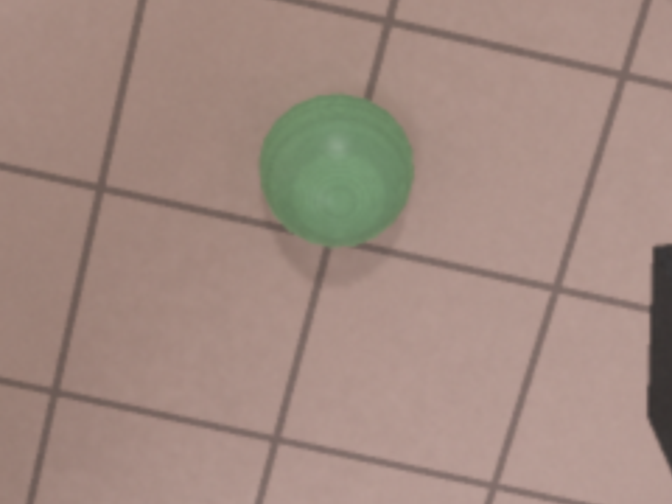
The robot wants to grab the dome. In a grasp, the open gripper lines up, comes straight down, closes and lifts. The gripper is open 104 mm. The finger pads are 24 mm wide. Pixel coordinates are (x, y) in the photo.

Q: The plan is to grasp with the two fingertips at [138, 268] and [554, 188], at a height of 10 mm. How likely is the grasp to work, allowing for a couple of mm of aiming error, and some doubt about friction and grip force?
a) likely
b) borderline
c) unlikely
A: b
